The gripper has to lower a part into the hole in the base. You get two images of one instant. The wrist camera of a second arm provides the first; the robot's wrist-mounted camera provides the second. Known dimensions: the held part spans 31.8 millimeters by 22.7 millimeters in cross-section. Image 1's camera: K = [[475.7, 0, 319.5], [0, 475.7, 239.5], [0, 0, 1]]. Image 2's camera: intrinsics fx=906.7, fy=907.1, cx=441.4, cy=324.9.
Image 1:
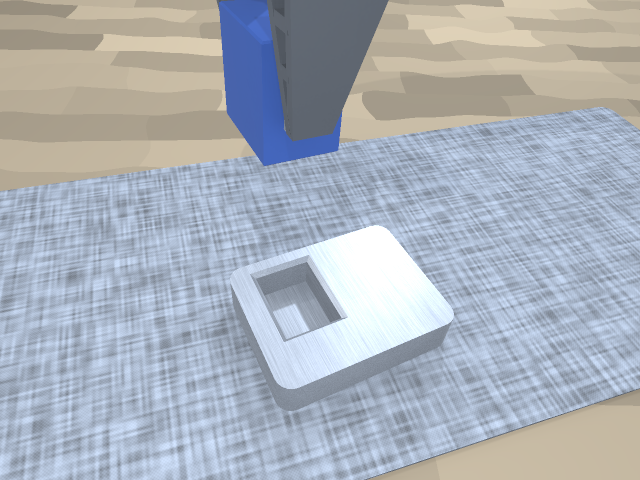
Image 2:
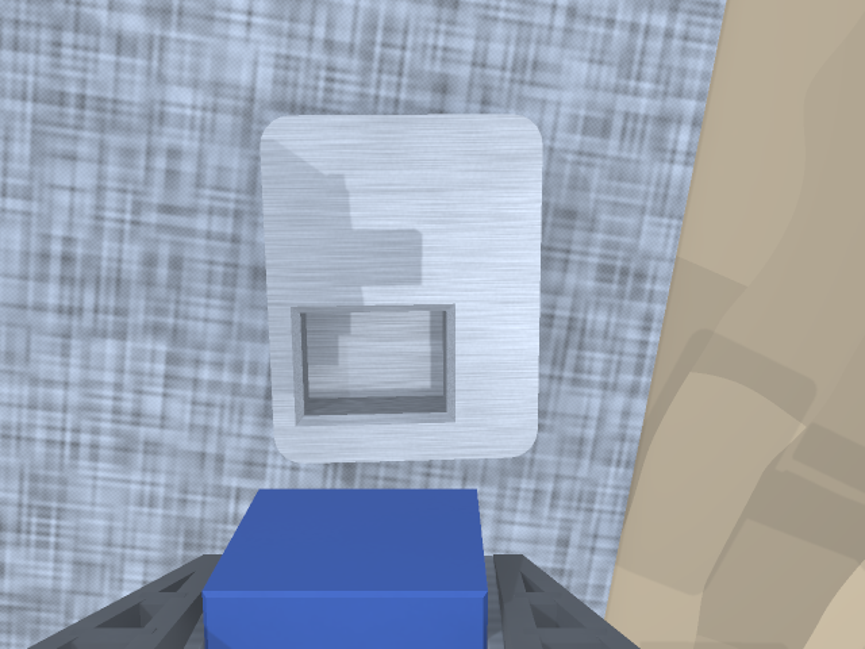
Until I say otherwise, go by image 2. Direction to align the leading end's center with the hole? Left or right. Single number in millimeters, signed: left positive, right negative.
0.5

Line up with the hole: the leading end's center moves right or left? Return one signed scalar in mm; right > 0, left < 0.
-0.5

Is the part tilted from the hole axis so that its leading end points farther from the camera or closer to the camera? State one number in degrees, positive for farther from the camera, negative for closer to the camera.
2

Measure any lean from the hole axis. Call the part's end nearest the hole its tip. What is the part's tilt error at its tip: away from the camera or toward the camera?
The tip is off by 2° away from the camera.

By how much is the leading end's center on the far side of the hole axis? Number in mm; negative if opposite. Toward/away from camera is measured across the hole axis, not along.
7.6

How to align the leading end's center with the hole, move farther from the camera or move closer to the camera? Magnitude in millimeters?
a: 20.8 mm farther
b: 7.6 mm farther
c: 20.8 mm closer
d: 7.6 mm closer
d
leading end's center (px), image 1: (280, 132)
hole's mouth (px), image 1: (297, 295)
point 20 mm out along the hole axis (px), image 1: (298, 264)
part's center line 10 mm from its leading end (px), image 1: (280, 101)
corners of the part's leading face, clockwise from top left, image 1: (229, 115), (292, 104), (335, 151), (264, 166)
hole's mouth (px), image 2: (374, 365)
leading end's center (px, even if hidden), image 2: (369, 560)
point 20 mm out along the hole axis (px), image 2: (373, 389)
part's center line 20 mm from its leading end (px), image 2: (357, 628)
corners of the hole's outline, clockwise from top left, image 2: (299, 314), (446, 312), (447, 414), (303, 418)
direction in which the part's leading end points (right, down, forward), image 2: [0.00, -0.18, 0.98]
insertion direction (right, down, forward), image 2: [-0.06, -0.22, 0.97]
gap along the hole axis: 83.4 mm
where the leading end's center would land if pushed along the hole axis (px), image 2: (375, 396)
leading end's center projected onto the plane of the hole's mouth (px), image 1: (281, 300)

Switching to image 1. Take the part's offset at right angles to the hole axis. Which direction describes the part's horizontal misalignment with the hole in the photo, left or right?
Left
